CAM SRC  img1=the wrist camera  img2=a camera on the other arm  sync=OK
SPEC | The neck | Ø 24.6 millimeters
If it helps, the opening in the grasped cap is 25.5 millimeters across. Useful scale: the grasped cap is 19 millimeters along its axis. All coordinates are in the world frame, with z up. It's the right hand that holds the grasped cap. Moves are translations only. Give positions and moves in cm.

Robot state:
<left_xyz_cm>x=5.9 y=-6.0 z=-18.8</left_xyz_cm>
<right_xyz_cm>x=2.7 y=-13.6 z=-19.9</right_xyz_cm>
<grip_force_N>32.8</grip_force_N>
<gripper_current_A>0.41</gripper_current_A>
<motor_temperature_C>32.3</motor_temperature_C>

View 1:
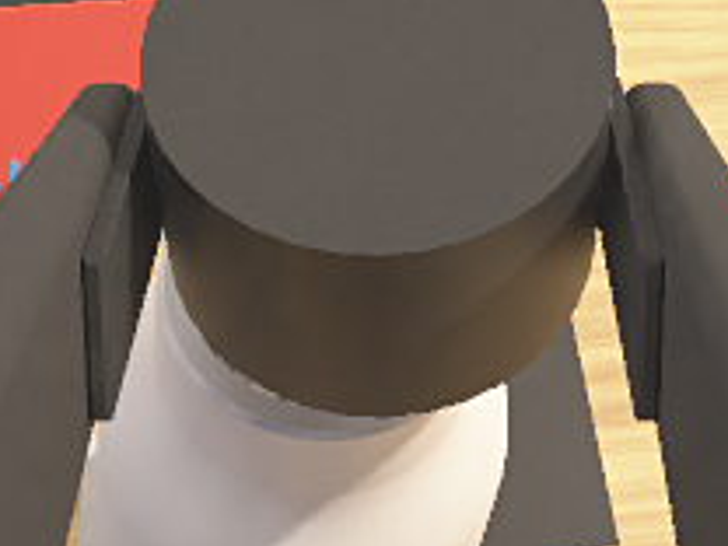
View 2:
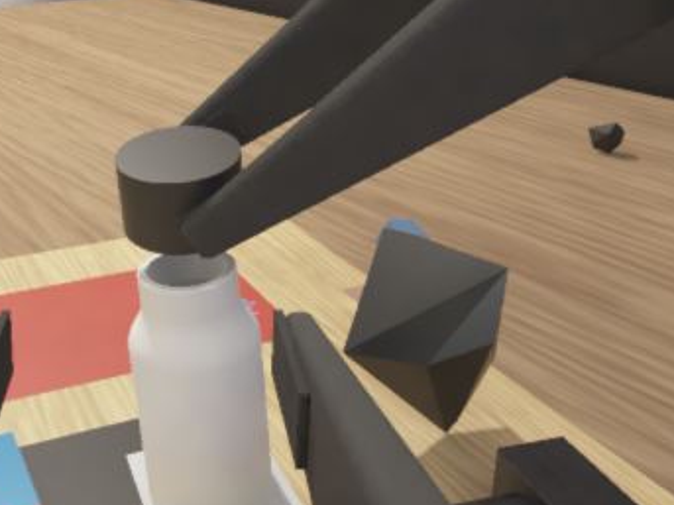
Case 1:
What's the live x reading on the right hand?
2.7
